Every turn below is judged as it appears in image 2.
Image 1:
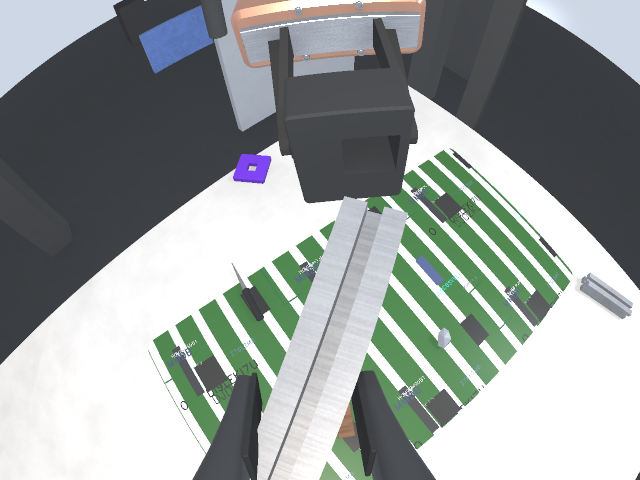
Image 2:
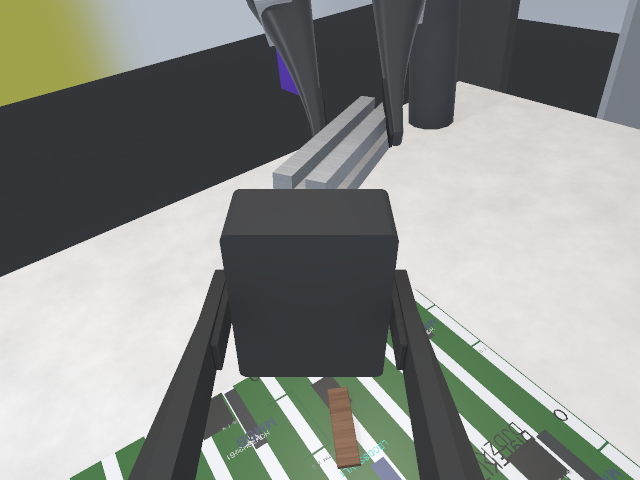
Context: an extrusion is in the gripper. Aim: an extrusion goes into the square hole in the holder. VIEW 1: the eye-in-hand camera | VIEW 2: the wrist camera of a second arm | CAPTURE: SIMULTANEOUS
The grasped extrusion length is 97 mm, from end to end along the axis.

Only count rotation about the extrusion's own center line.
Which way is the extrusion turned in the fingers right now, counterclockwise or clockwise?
clockwise
